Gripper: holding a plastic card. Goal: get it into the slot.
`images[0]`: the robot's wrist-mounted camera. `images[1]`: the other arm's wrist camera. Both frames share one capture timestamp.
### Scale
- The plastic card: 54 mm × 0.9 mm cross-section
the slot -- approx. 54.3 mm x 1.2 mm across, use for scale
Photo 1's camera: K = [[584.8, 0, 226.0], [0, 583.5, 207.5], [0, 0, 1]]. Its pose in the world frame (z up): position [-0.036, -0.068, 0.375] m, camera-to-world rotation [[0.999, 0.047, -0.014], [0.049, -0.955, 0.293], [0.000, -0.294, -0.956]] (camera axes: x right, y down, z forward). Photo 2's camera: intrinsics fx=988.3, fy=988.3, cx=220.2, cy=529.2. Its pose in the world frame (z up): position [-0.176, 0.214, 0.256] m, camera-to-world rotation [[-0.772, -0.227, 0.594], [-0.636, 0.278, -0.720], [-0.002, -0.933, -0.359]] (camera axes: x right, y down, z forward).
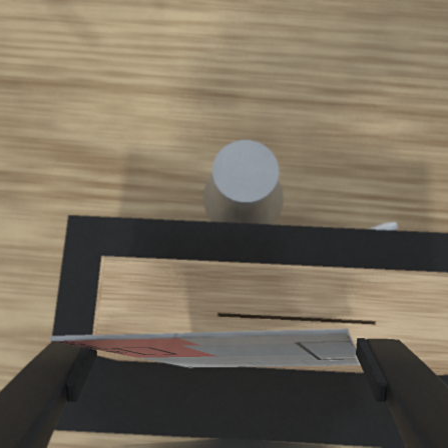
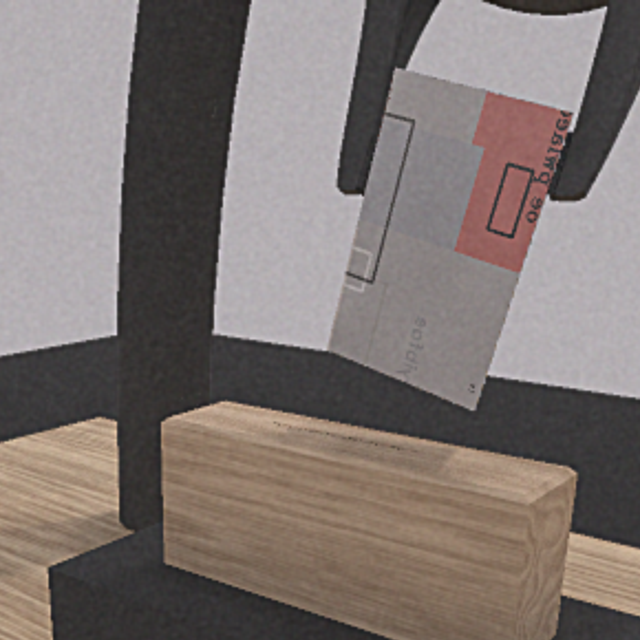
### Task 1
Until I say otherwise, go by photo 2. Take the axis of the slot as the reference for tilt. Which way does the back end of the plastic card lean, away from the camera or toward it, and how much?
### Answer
Toward the camera, 8 degrees.
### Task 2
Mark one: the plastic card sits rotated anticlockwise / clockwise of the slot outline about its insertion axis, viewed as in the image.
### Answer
anticlockwise
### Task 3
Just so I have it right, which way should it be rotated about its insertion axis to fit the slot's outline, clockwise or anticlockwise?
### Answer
Clockwise
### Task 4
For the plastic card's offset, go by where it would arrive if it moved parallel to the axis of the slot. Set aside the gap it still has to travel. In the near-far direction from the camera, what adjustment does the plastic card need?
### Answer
Move it nearer the camera.
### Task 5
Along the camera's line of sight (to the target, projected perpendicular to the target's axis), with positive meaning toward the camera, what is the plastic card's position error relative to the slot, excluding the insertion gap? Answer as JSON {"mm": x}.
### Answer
{"mm": -9}
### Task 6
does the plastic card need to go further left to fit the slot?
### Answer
yes
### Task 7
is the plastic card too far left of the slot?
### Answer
no
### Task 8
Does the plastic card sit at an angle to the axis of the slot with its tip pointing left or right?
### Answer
Left
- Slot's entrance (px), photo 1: [296, 318]
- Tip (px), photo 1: [272, 364]
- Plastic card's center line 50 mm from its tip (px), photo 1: [236, 351]
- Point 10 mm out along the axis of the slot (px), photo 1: [300, 315]
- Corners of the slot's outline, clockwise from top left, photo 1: [221, 313], [372, 320], [372, 324], [221, 316]
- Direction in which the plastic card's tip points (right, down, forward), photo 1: [0.24, 0.31, 0.92]
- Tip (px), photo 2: [397, 379]
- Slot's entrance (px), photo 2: [342, 436]
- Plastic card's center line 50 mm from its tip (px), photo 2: [443, 220]
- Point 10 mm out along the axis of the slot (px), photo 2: [343, 405]
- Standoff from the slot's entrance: 17 mm
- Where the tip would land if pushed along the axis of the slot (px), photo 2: [394, 430]
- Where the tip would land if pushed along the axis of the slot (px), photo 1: [268, 366]
